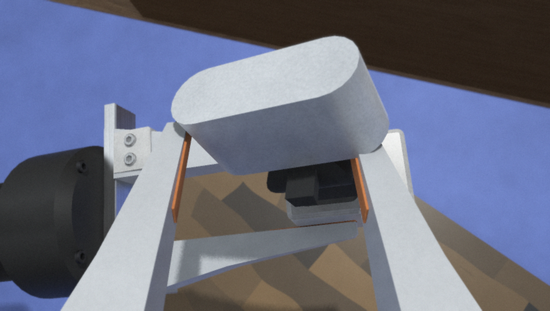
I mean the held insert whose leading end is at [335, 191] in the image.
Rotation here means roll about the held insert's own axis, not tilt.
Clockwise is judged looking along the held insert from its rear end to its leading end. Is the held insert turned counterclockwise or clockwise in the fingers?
clockwise

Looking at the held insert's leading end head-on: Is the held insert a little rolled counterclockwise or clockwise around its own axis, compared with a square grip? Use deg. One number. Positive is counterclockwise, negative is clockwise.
8

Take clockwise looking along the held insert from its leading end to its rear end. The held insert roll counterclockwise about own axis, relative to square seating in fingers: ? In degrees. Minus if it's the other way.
8

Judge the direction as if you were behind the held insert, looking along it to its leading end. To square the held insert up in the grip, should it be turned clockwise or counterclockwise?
counterclockwise
